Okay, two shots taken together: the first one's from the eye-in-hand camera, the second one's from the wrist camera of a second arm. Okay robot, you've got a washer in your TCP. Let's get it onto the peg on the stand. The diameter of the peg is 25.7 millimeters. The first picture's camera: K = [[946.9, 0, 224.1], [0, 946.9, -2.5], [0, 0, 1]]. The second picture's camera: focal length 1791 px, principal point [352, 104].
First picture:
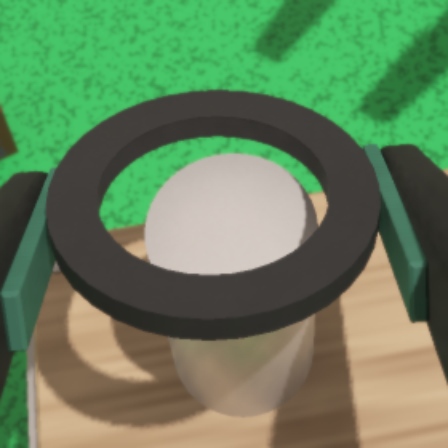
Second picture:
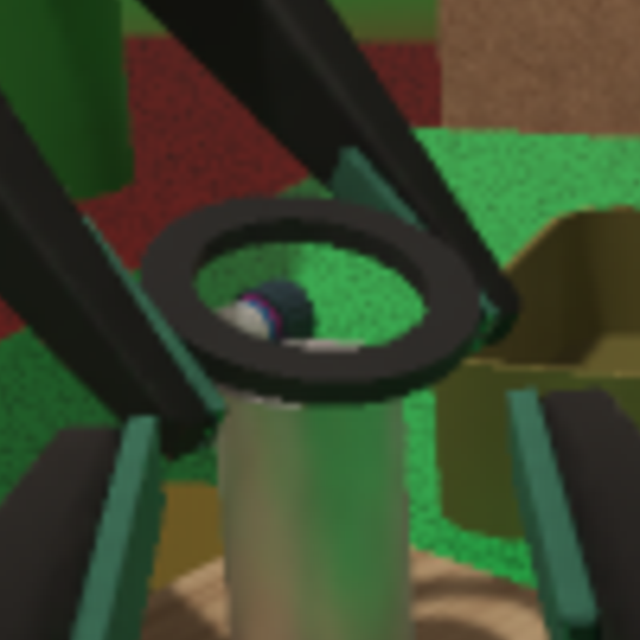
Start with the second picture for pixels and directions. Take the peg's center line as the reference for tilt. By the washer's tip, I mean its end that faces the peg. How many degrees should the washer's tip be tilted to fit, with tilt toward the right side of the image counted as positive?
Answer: 9°
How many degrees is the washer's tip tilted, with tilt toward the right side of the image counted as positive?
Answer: -9°
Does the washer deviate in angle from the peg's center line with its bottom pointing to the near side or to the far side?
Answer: far side
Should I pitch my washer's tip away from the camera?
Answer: No.
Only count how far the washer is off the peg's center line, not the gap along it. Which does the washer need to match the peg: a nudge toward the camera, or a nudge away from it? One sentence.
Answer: It needs a nudge toward the camera.
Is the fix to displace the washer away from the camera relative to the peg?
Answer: No
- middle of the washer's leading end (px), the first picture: [213, 208]
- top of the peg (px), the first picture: [231, 228]
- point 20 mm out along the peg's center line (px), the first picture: [223, 155]
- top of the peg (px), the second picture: [306, 371]
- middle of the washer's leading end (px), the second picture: [308, 305]
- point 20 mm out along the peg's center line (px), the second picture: [298, 227]
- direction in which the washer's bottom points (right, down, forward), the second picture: [-0.12, 0.89, 0.44]
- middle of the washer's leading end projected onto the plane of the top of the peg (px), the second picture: [311, 365]
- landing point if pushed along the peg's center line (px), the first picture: [217, 237]
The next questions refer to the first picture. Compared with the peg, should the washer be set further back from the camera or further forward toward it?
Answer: Further back
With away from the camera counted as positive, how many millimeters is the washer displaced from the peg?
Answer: -1.3 mm
